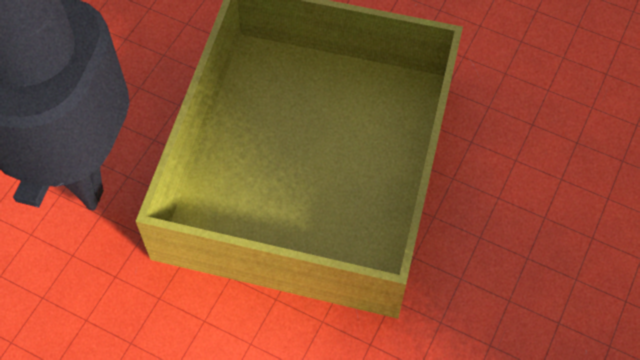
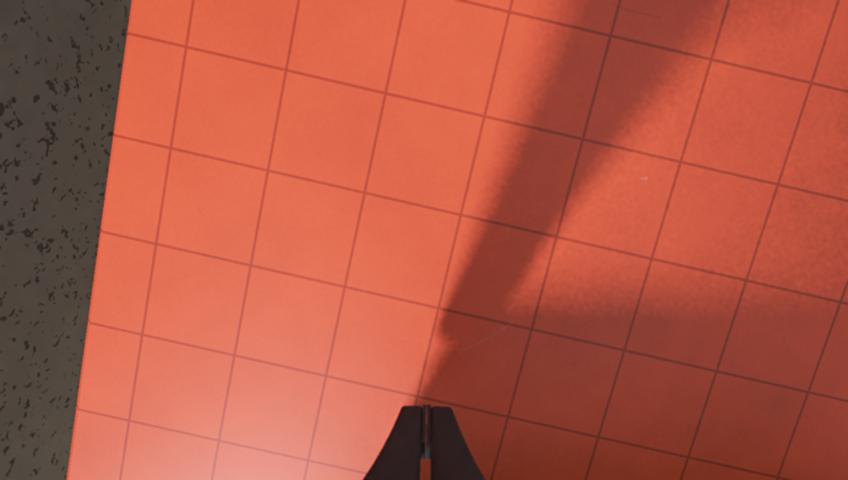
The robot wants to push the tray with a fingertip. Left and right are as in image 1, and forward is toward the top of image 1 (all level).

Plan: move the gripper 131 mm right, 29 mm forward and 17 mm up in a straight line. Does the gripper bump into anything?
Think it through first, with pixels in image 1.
Path of the gripper's tip: (96, 200) to (332, 139)
Height above the table: 12 mm to 29 mm
After 36 mm, a finger hits the tray at (166, 144).
Answer: Yes
